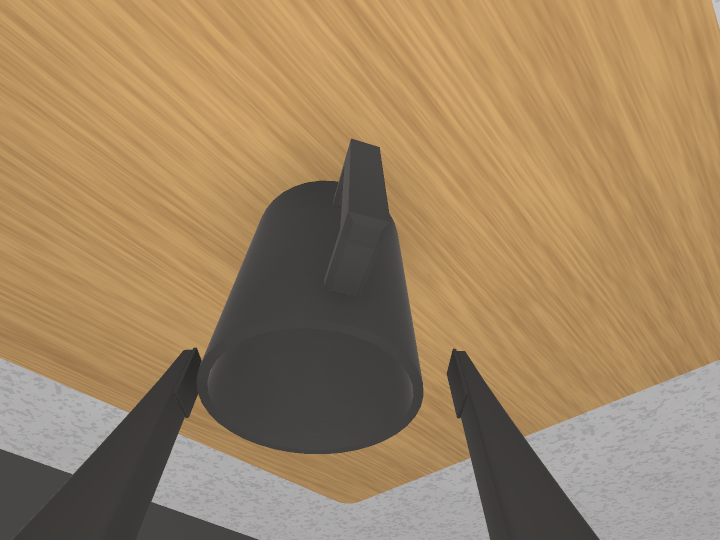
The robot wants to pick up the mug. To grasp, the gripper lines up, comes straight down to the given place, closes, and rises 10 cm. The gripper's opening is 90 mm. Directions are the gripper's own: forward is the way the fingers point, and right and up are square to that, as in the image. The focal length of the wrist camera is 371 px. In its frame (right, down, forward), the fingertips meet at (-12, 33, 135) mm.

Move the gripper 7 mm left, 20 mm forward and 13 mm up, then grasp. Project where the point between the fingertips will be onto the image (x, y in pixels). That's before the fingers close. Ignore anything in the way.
(309, 296)

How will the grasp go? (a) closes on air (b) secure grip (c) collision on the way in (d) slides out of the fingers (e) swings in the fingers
b

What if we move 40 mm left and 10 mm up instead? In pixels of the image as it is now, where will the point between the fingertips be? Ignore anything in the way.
(208, 340)

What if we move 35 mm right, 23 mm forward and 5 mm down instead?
(412, 326)
